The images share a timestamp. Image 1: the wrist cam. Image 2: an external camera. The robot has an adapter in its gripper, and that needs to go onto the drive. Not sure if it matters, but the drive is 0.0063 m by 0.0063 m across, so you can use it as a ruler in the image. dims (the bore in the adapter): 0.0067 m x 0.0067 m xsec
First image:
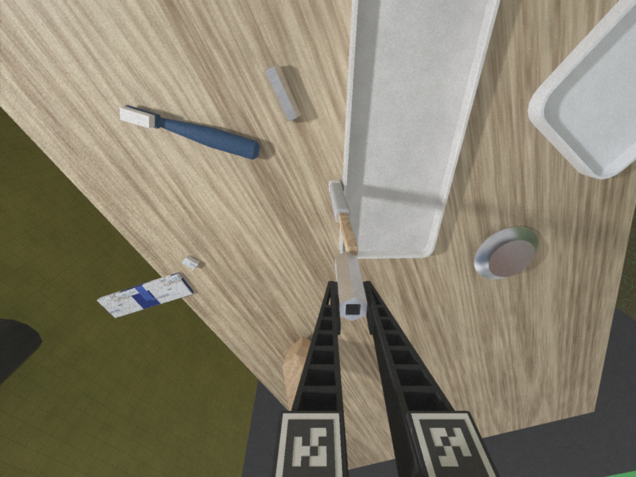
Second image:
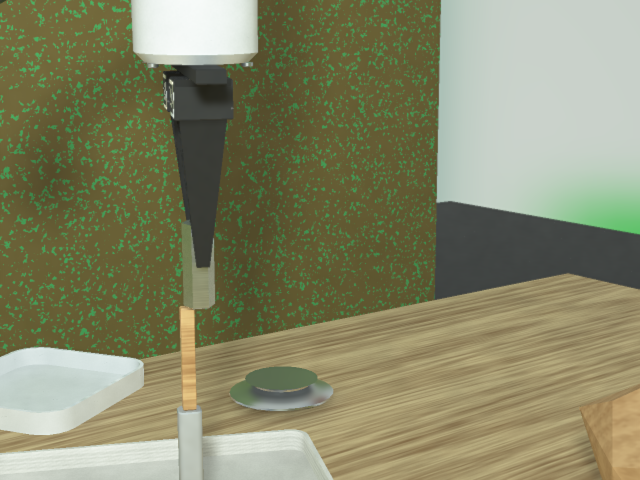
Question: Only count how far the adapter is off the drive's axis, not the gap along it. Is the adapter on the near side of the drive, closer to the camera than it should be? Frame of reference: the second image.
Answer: Yes
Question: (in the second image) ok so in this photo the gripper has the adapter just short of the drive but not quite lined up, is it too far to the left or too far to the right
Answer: too far to the right
